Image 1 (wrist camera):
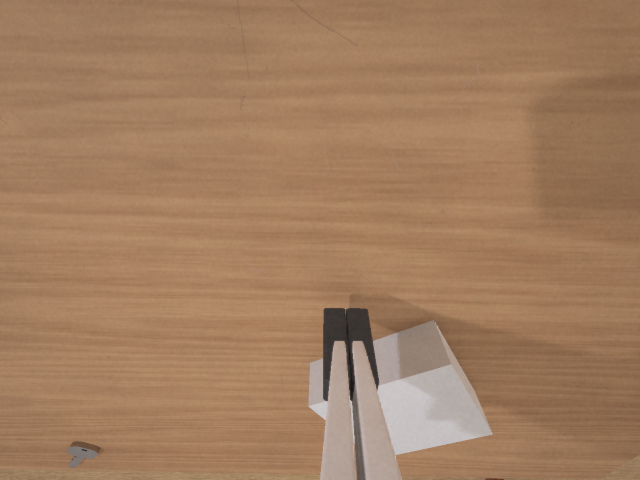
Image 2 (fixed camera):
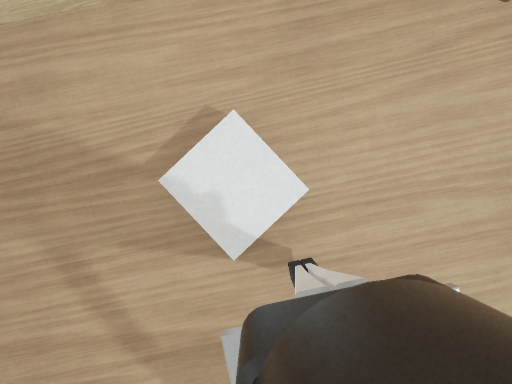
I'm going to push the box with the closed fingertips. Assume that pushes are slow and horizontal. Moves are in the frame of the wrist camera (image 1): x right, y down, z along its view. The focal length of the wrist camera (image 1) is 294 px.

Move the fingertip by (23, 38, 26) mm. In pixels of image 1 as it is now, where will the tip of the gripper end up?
(387, 381)

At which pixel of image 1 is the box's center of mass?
(400, 398)

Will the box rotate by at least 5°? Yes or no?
No

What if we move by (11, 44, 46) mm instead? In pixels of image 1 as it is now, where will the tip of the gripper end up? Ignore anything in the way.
(357, 374)

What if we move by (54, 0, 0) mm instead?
(478, 318)

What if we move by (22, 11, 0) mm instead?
(400, 344)
